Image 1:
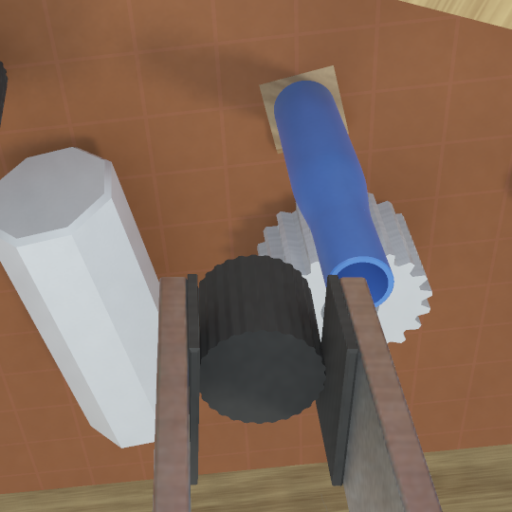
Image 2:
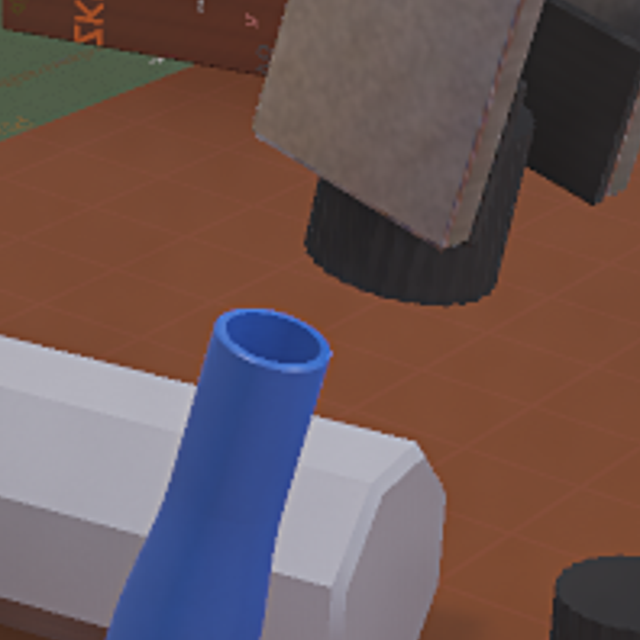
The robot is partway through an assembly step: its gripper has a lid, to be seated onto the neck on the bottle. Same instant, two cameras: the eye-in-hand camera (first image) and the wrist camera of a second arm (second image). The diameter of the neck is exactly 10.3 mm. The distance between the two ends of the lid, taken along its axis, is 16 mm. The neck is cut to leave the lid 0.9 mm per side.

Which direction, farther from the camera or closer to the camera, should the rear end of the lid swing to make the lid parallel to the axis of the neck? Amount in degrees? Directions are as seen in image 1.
Closer, 4.5 deg

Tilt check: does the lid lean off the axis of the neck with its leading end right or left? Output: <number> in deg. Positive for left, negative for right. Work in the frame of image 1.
-1.4

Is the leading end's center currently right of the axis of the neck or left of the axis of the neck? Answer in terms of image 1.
Left

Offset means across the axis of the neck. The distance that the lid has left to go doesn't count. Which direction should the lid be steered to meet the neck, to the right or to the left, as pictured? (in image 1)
It should be steered to the right.

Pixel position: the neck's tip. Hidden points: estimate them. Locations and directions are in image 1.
[360, 285]

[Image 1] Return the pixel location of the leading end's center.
[252, 300]

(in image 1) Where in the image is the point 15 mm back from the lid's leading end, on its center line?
[260, 375]

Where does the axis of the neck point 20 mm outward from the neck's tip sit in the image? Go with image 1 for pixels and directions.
[388, 374]

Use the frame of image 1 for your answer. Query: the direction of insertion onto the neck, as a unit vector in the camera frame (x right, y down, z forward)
[0.02, -0.45, 0.89]

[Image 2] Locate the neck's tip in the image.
[273, 338]

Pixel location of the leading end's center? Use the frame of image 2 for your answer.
[400, 262]

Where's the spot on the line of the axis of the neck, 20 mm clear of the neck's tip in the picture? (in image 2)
[334, 133]

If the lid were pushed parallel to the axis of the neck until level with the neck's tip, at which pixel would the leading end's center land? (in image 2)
[389, 296]

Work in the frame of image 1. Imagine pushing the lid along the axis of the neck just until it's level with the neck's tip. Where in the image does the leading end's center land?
[250, 286]

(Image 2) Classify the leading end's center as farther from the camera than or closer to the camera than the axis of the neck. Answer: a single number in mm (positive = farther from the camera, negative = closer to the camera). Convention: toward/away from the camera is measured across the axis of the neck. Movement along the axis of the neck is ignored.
14.2

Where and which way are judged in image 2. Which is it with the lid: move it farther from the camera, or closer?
Move it closer to the camera, 14.2 mm.

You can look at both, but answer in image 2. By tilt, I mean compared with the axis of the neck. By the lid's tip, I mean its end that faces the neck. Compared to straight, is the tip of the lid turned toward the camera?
Yes

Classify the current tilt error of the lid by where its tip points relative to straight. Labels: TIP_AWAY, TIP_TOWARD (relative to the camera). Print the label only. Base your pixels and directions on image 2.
TIP_TOWARD
